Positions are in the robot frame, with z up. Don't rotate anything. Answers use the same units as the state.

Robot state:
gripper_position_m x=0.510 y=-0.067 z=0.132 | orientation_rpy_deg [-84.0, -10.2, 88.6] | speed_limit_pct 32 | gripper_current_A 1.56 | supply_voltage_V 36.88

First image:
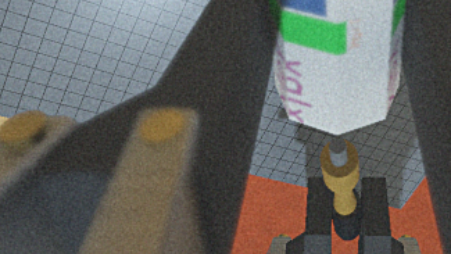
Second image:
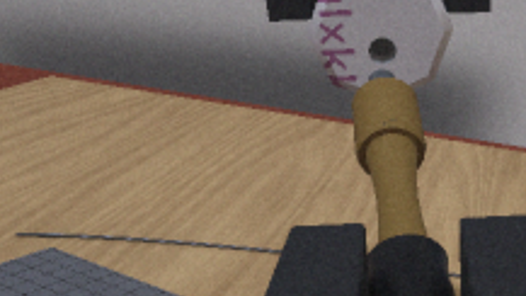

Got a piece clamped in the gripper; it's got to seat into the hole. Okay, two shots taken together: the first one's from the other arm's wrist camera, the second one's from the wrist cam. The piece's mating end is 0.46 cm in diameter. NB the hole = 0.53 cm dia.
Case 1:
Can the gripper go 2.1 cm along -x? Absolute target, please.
x=0.489 y=-0.067 z=0.132
